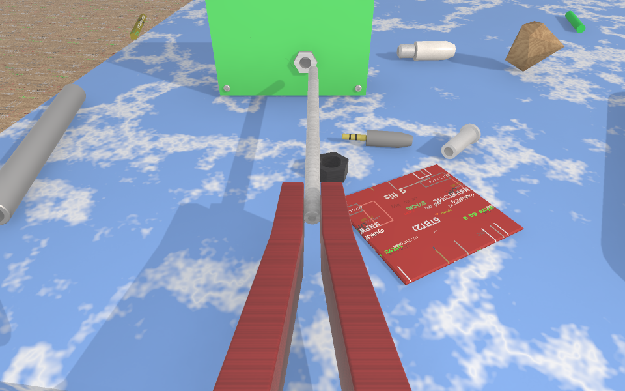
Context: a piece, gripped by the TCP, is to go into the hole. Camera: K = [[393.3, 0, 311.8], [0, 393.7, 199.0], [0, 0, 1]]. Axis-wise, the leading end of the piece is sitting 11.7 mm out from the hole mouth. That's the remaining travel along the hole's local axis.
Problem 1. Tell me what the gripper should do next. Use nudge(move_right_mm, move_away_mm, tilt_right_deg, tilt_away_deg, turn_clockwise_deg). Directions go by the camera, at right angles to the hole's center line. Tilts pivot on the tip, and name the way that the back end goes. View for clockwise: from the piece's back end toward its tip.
nudge(-5.2, -0.3, 0, 0, 0)
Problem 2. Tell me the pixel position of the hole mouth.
(305, 62)
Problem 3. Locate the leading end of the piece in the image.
(313, 70)
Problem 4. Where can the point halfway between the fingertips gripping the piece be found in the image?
(312, 203)
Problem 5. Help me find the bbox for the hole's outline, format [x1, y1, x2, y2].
[299, 57, 311, 68]
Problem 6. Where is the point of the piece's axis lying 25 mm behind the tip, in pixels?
(313, 87)
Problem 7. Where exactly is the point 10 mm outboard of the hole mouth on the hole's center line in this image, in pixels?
(305, 68)
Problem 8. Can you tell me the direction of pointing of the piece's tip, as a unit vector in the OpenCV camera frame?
[0.01, -0.64, 0.77]
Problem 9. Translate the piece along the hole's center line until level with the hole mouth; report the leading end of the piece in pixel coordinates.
(313, 63)
